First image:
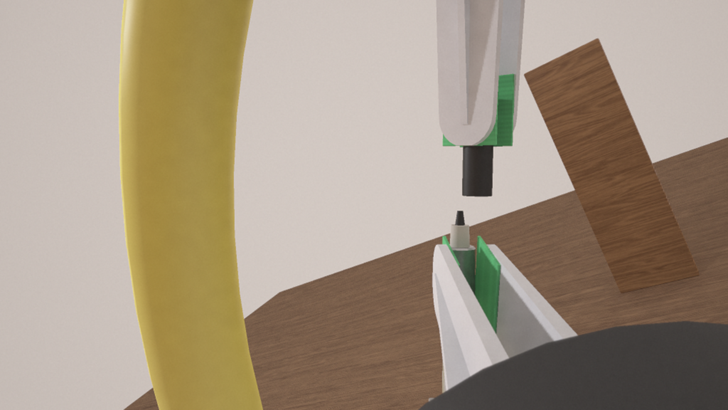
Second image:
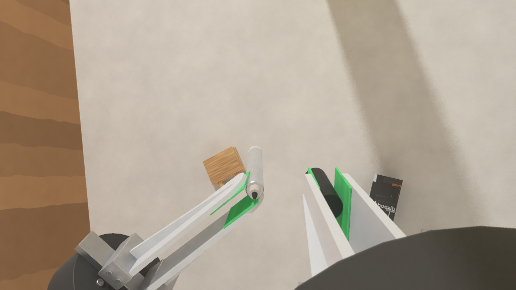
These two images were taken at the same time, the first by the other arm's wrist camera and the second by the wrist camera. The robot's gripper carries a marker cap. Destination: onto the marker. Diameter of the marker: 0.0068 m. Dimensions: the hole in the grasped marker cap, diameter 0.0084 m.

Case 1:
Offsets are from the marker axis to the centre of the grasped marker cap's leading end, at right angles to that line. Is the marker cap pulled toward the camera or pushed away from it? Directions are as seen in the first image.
pushed
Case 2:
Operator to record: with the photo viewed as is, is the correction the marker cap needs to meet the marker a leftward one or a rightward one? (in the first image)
Leftward
